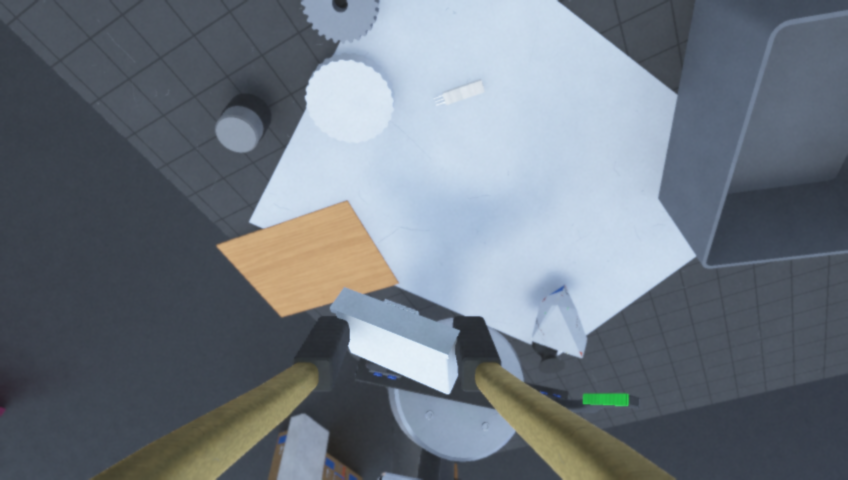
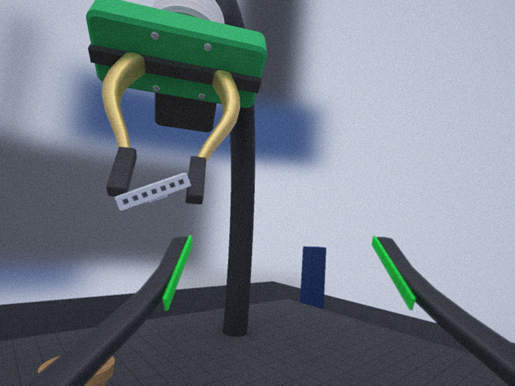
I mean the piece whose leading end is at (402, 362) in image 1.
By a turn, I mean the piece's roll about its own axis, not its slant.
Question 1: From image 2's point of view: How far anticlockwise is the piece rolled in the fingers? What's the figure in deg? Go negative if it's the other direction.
26.2
